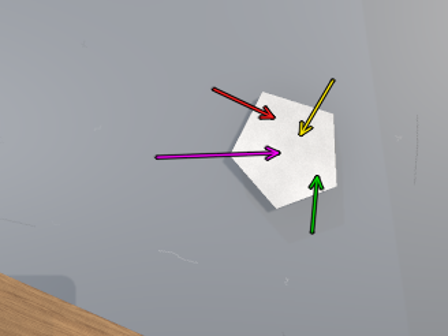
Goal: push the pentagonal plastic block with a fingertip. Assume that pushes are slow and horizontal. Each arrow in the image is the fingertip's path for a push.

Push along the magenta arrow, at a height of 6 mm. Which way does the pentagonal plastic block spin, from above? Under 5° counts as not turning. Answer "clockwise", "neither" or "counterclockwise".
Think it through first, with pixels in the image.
The push goes from [156, 157] to [277, 152].
In the image, it goes mostly right.
The center of mass is at [289, 152].
The push's line passes through the center of mass.
Pushing right, through the center of mass, slides it with almost no turn.
Answer: neither
